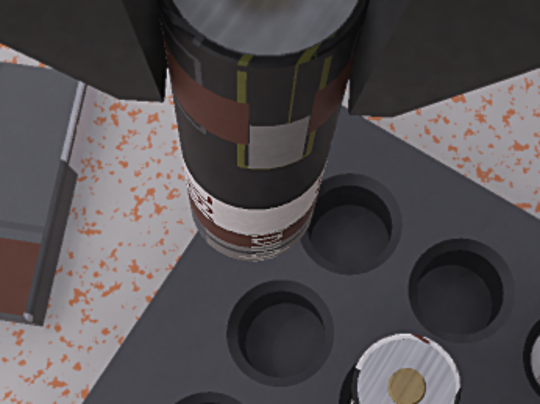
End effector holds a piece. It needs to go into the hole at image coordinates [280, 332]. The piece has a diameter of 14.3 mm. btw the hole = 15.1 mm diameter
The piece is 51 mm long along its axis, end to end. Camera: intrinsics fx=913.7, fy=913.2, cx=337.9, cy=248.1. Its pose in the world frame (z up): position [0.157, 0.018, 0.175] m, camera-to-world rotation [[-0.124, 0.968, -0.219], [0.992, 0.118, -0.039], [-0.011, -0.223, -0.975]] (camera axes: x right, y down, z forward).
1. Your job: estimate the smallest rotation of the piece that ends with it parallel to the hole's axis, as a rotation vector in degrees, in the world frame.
[6, 3, 0]
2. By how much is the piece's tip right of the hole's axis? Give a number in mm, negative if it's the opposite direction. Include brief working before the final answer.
Lower end at (252, 202), hole at (280, 332)
Gap along the axis ≈ 52.9 mm
Pushed straight in, it lands at (283, 285)
Its miss has a component of 2.8 px right
Scale that way ≈ 5.8 px/mm
Offset = 2.8 / 5.8 = 0.5 mm
=> 0.5
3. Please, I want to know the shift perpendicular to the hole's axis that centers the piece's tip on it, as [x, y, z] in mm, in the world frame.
[8.2, 0.5, 0.0]
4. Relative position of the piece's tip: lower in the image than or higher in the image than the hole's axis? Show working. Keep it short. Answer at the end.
Lower end at (252, 202), hole at (280, 332)
Gap along the axis ≈ 52.9 mm
Pushed straight in, it lands at (283, 285)
Its miss has a component of 47.0 px up in the image
Scale that way ≈ 5.74 px/mm
Offset = 47.0 / 5.74 = 8.2 mm
=> Higher
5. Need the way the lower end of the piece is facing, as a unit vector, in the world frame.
[0.05, -0.11, -0.99]
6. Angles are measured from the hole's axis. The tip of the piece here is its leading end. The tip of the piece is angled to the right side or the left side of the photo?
It is angled to the left side.
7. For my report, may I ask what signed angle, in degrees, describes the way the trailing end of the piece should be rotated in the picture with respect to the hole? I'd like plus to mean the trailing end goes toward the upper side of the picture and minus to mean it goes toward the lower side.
-2°
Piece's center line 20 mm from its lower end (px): (255, 138)
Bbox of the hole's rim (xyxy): [236, 289, 324, 376]
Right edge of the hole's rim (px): (324, 332)
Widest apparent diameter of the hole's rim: 88 px
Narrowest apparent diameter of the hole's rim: 86 px
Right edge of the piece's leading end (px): (313, 204)
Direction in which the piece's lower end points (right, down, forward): [-0.11, 0.26, 0.96]
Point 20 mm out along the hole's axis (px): (270, 314)
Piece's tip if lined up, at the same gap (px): (246, 271)
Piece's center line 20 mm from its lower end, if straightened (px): (230, 146)
